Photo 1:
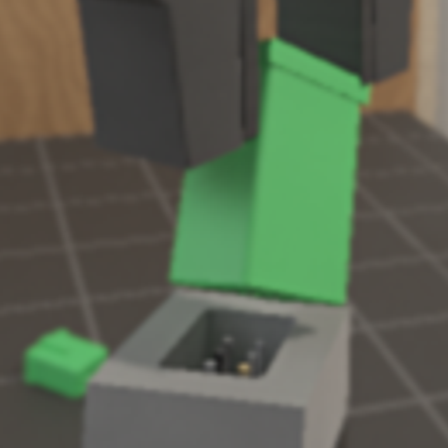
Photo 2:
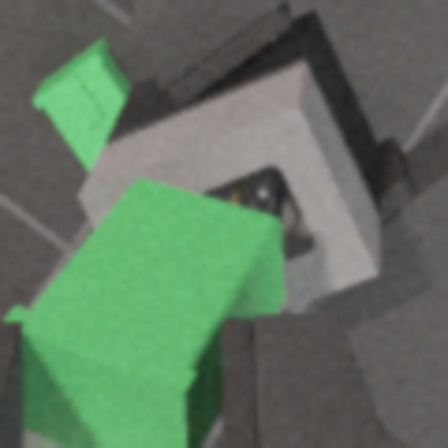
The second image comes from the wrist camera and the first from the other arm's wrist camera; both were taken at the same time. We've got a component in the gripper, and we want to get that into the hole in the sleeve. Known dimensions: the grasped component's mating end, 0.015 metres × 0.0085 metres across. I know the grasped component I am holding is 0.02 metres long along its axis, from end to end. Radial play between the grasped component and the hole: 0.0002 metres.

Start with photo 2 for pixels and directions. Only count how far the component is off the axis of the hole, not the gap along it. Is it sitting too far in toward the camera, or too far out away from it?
Too far in toward the camera
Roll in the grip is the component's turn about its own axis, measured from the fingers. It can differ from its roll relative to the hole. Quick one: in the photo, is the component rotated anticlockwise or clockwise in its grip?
It's rotated anticlockwise in its grip.
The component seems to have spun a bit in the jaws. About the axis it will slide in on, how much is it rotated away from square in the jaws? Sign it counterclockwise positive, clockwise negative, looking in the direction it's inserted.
3°
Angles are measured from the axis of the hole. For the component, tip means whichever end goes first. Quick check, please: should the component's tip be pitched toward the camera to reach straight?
No
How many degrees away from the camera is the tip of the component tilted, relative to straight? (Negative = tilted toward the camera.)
-13°
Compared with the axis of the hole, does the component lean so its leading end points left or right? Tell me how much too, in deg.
Right, 15°
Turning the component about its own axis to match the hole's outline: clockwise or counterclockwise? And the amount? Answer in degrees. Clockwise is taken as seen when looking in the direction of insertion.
Counterclockwise, 25°
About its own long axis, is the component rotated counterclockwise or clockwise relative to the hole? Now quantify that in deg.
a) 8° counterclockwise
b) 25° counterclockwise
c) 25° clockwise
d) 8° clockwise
c
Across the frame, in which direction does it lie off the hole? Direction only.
left
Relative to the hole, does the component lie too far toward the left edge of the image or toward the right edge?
It lies too far toward the left edge.
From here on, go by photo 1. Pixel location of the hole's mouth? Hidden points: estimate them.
(232, 340)
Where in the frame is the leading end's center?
(259, 295)
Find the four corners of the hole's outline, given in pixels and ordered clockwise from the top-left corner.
(206, 307), (299, 316), (263, 379), (154, 367)
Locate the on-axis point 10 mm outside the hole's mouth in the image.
(237, 218)
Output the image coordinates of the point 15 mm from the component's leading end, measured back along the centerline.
(278, 117)
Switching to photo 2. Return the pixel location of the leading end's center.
(209, 236)
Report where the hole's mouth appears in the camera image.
(225, 234)
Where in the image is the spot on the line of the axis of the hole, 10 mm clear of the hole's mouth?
(209, 302)
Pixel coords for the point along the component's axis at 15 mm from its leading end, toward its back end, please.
(125, 360)
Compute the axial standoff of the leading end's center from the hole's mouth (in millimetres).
3.8 mm
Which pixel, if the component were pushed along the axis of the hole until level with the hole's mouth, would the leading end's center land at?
(215, 212)
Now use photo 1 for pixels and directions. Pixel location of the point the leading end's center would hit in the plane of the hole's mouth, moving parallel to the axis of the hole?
(257, 343)
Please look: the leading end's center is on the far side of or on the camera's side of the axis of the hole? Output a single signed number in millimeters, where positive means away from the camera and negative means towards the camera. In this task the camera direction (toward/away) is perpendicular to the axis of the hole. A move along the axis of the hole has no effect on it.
-0.5
